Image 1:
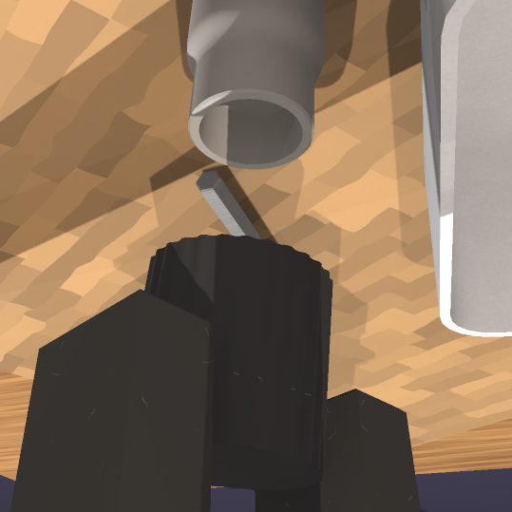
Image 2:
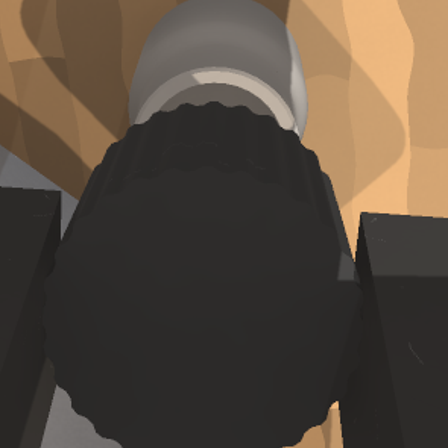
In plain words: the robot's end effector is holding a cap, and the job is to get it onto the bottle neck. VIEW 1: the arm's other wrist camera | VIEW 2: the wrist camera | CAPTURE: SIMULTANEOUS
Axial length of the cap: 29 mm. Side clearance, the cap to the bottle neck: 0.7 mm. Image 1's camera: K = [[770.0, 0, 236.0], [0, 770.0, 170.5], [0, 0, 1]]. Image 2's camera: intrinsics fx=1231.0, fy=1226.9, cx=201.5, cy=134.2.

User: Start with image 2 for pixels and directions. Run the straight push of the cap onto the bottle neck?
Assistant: No. Swing the cap's rear end 5° away from the viewer, pivoting on its leading end. Then guide it straight on.

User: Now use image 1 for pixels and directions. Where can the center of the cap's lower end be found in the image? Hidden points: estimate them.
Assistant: (240, 278)

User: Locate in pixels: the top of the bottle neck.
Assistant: (250, 133)

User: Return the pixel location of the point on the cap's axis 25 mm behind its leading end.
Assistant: (221, 437)

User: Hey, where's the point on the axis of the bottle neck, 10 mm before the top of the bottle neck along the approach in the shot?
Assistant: (248, 178)

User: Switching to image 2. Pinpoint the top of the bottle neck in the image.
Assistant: (215, 149)

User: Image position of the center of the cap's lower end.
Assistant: (209, 228)

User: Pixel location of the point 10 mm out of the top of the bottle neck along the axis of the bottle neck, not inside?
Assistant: (213, 173)

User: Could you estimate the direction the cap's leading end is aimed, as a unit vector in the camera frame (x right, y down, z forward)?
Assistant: [0.03, -0.22, 0.97]

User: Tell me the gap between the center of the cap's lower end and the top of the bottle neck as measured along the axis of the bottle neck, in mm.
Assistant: 29.5 mm

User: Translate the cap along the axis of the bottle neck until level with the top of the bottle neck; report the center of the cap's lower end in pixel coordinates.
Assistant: (215, 146)

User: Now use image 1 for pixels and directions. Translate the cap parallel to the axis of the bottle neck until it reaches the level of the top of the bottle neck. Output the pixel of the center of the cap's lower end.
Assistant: (249, 134)
